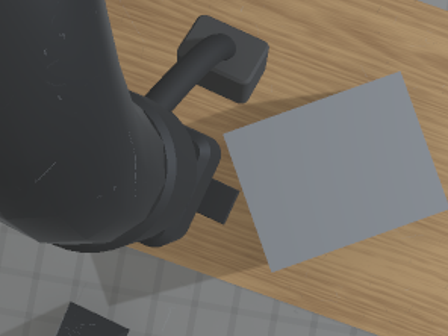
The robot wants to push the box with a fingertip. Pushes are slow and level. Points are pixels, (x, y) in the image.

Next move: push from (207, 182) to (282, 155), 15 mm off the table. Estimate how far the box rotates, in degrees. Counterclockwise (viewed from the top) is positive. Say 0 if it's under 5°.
-10
